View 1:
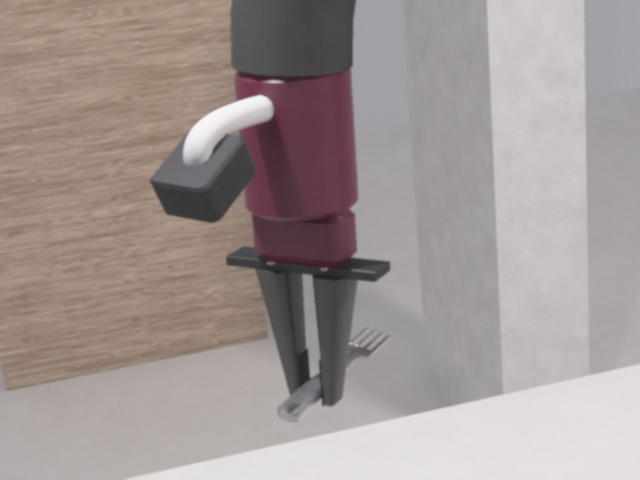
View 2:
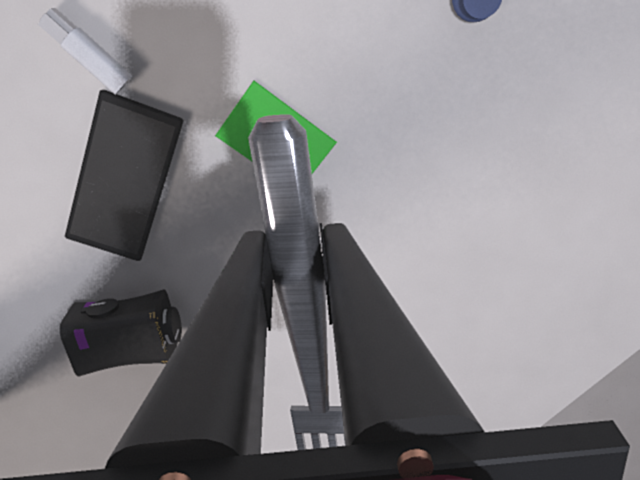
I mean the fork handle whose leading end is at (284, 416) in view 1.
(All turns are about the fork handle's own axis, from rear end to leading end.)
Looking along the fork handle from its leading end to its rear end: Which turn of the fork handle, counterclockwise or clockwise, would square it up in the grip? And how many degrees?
counterclockwise, 10°
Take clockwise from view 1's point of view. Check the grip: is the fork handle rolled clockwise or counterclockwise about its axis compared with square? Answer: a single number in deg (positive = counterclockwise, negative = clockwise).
-10
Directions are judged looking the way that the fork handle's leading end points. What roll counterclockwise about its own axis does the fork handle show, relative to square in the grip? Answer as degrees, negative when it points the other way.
10
